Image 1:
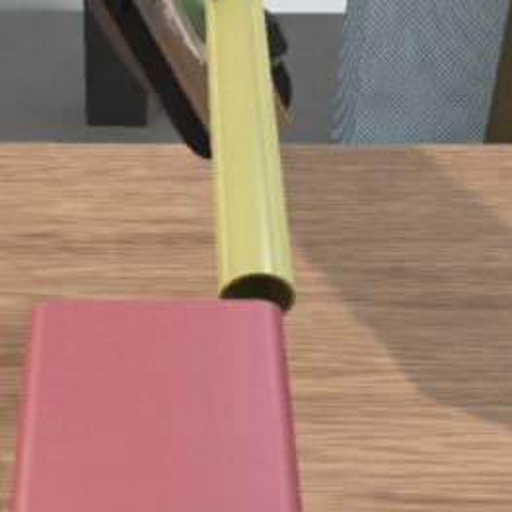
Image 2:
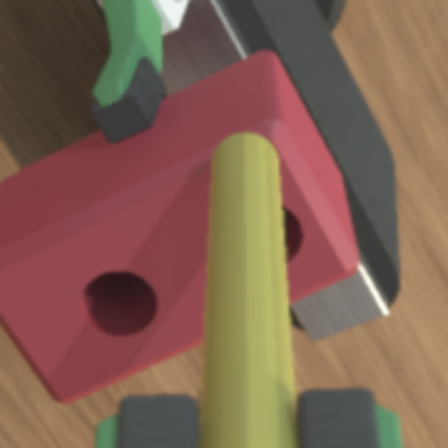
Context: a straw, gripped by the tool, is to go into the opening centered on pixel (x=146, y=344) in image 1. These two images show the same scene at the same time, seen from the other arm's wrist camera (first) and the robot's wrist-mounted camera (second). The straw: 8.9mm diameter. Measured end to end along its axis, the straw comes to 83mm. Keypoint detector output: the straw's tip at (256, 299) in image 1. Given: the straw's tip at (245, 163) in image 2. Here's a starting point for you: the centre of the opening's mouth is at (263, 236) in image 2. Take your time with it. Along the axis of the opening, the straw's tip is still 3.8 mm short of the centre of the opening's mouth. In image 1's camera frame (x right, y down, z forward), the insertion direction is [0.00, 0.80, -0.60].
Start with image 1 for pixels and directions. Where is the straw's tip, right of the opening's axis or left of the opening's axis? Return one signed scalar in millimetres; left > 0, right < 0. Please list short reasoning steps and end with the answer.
Tip at (256, 299), opening at (146, 344)
Gap along the axis ≈ 3.8 mm
Pushed straight in, it lands at (259, 324)
Its miss has a component of 113.2 px right
Scale that way ≈ 8.69 px/mm
Offset = 113.2 / 8.69 = 13.0 mm
So: -13.0

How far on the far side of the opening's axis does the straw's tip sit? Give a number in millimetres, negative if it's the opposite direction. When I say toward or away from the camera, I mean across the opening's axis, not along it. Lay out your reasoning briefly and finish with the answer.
Image 1: tip at (256, 299), opening at (146, 344)
Image 2: tip at (245, 163), opening at (263, 236)
Let g be the gap along the axis, d the offset away from image 1's camera, and s the offset to the right in image 1
s ≈ 13.0 mm
In image 1 it looks 5.3 mm out along the axis: 0.78 g - 0.63 d + 0.05 s = 5.3
In image 2 it looks -1.8 mm across the axis (right is positive): -0.94 d - 0.34 s = -1.8
Solving: g = 3.7 mm, d = -2.8 mm
So: -2.8

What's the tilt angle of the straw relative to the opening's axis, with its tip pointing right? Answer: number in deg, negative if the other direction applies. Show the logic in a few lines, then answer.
Tip at (256, 299)
50 mm back along its center line: (237, 48)
If it were straight, that would be at (235, 44)
The difference has a component of 1.6 px right
At about 6.82 px/mm, that's 1.6 / 6.82 = 0.2 mm
Its rear end leans asin(0.2 / 50) = 0° that way
So: 0

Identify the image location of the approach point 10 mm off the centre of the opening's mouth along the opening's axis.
(146, 281)

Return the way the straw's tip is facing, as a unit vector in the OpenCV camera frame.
[-0.01, 0.79, -0.61]

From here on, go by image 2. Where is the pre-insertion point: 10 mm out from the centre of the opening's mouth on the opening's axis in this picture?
(266, 270)

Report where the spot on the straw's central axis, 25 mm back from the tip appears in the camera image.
(246, 250)

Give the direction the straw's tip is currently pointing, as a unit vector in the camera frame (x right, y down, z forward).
[0.00, -0.42, 0.91]

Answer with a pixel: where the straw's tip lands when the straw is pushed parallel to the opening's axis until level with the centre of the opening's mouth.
(244, 152)
